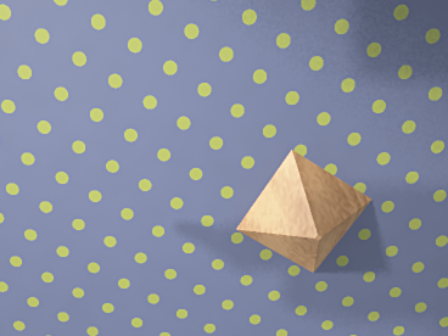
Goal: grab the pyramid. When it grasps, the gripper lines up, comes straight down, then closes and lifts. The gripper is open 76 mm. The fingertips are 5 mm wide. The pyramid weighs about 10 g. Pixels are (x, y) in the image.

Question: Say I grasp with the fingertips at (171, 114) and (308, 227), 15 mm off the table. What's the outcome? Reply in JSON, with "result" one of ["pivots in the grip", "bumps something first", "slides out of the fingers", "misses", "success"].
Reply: {"result": "bumps something first"}
